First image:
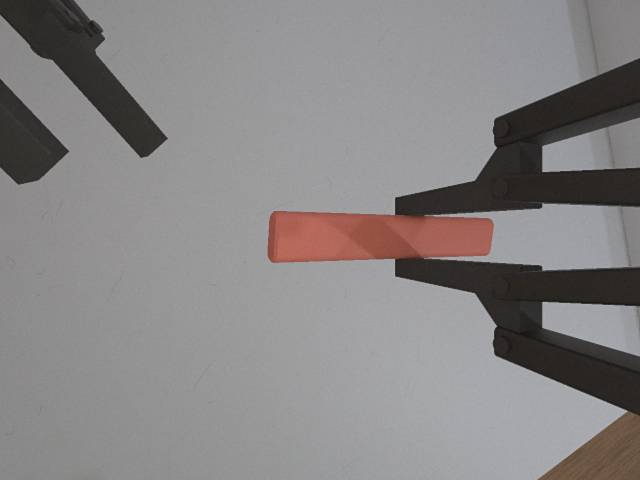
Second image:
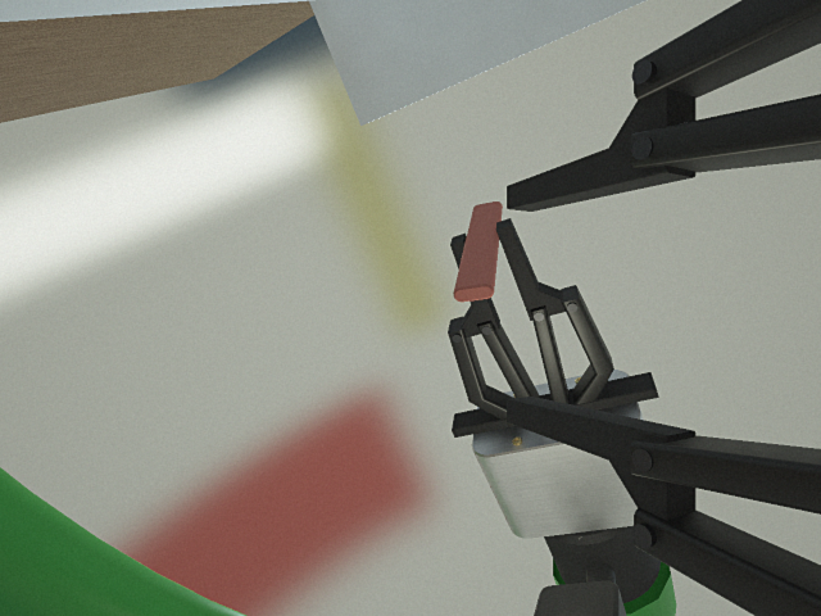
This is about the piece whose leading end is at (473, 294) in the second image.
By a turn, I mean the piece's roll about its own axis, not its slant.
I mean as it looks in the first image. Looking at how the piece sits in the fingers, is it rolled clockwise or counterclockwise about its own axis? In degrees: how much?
9 degrees clockwise
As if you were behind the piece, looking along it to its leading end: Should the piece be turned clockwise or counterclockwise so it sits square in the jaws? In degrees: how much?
9 degrees clockwise
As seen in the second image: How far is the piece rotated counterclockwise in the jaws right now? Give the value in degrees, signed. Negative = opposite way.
-9
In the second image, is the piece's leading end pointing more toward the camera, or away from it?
toward
